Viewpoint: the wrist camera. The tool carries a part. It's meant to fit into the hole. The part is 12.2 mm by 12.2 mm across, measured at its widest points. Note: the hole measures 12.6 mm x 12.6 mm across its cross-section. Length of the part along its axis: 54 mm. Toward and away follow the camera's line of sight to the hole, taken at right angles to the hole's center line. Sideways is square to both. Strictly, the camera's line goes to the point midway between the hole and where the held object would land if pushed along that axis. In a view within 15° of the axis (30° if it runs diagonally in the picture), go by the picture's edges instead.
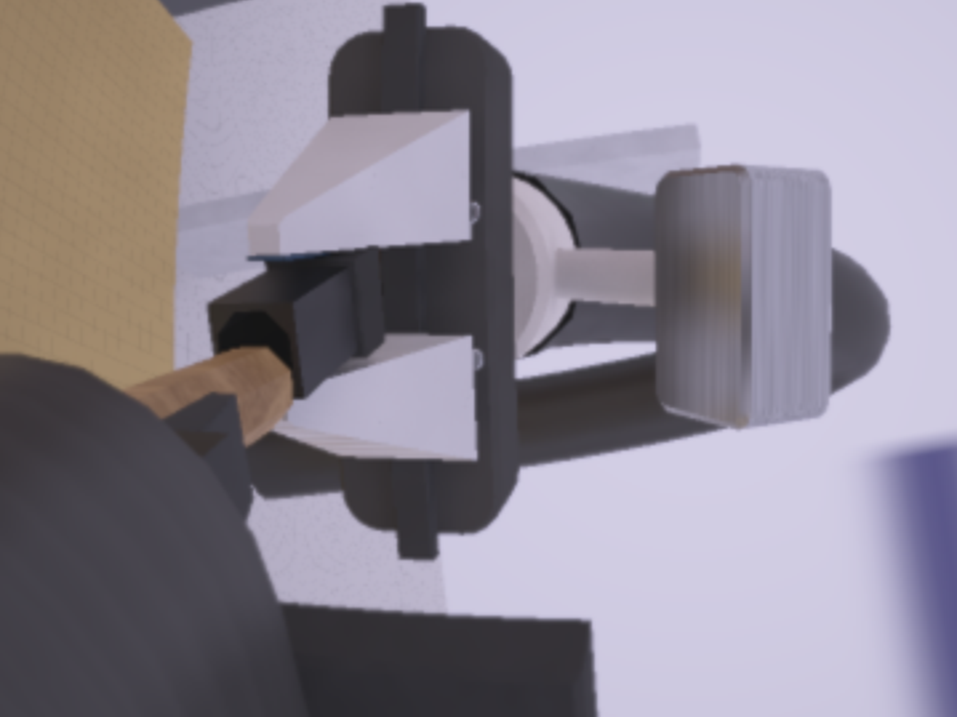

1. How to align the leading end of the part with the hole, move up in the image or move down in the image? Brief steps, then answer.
Leading end at x=255, y=387, hole at x=254, y=351
Gap along the axis ≈ 1.4 mm
Pushed straight in, it lands at x=259, y=384
Its miss has a component of 29.4 px down in the image
Scale that way ≈ 6.55 px/mm
Offset = 29.4 / 6.55 = 4.5 mm
Answer: up
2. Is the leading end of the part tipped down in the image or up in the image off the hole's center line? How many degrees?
down, 5 degrees
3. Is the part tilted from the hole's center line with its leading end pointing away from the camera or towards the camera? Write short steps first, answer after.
Leading end at x=255, y=387
10 mm back along its center line: x=233, y=399
If it were straight, that would be at x=227, y=411
The difference has a component of 11.7 px towards the camera
At about 5.63 px/mm, that's 11.7 / 5.63 = 2.1 mm
Its tail end leans asin(2.1 / 10) = 12° that way, so its leading end points away from the camera
Answer: away
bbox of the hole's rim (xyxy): [217, 311, 292, 391]
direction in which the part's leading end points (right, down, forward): [-0.13, -0.09, 0.99]
